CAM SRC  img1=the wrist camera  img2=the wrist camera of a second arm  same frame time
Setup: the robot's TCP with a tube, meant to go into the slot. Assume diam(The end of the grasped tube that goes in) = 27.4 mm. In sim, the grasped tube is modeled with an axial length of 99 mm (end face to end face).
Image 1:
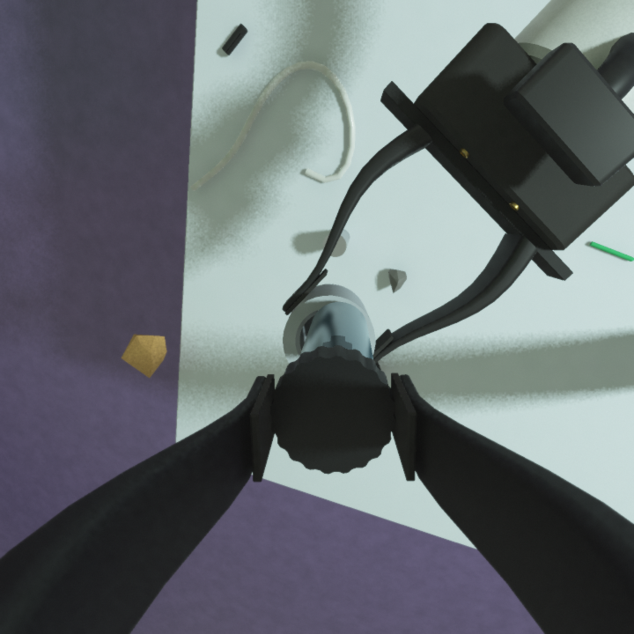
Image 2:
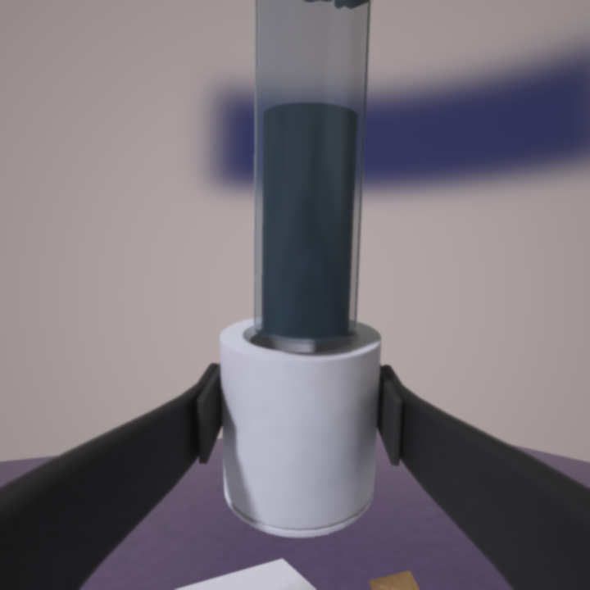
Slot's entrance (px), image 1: [329, 341]
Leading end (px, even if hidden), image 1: [339, 329]
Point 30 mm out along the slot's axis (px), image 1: [328, 358]
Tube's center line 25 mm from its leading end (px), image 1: [338, 343]
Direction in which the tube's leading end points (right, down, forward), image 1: [0.05, -0.21, 0.98]
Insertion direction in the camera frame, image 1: [0.01, -0.19, 0.98]
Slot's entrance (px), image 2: [300, 333]
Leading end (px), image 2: [305, 331]
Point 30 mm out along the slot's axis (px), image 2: [301, 228]
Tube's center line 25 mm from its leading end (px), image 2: [307, 237]
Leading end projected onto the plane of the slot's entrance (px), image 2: [304, 342]
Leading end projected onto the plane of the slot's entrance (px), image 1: [339, 328]

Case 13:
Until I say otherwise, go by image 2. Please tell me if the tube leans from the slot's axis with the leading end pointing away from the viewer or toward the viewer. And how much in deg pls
Toward, 2 deg

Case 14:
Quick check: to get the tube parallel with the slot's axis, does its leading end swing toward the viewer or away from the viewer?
Away

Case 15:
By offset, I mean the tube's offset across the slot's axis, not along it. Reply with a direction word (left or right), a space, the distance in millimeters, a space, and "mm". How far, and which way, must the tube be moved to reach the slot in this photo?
left 1.2 mm

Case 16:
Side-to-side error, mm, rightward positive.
1.2 mm

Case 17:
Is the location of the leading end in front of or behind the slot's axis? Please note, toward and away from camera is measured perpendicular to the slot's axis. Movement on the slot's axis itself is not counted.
In front

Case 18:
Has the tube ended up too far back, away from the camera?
No

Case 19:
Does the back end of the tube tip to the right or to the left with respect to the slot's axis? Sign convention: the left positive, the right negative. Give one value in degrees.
-1

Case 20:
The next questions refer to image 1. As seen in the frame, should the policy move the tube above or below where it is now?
Below

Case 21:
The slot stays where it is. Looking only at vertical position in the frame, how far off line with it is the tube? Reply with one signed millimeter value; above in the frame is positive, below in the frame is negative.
+6.8 mm

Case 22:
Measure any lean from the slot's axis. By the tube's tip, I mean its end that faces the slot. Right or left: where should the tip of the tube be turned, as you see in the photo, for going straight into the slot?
left

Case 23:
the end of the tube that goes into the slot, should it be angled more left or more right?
left
